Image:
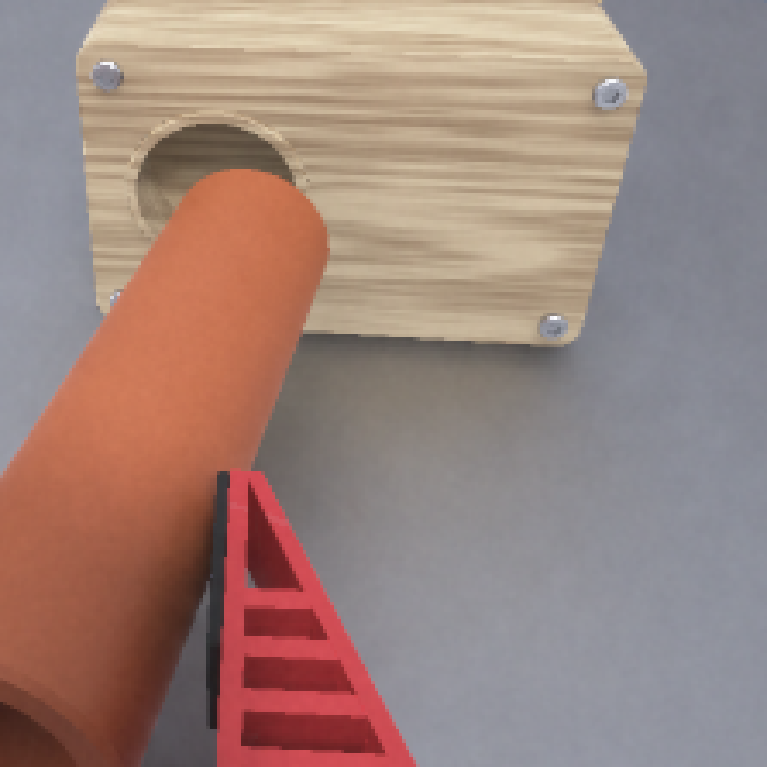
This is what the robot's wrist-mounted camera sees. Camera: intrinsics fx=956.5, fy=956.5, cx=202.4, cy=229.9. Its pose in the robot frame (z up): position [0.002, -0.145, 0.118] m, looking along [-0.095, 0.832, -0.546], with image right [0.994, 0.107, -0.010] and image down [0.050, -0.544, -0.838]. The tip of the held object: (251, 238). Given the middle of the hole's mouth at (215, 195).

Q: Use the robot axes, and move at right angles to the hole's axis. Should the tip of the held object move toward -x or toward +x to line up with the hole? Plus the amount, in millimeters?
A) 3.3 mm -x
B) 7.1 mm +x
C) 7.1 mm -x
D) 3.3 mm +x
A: C
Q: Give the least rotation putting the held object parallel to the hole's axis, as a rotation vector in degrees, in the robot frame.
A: [0, 0, 12]
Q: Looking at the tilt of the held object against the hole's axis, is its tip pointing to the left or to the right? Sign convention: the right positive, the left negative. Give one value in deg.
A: 12
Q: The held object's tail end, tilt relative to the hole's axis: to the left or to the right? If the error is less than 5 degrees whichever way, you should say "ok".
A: left
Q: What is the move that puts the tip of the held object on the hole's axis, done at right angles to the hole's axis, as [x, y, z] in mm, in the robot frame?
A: [-7.1, 0.0, 0.3]
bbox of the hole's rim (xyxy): [136, 123, 296, 262]
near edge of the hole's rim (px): (225, 124)
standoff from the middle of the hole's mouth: 12.5 mm
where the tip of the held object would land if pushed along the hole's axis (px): (256, 199)
